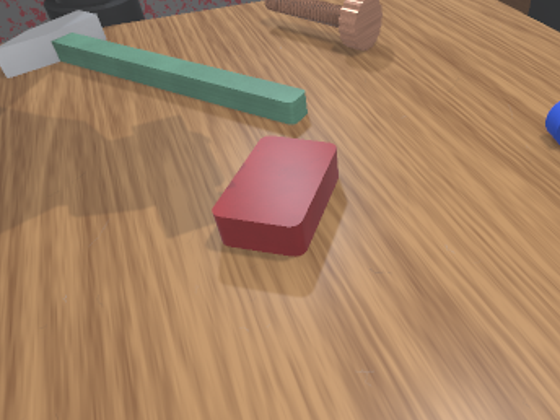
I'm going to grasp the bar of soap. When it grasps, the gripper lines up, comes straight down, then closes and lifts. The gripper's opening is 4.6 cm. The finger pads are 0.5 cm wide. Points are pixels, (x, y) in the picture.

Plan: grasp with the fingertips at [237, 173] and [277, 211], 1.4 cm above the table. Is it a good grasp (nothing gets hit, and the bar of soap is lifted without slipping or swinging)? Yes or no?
No
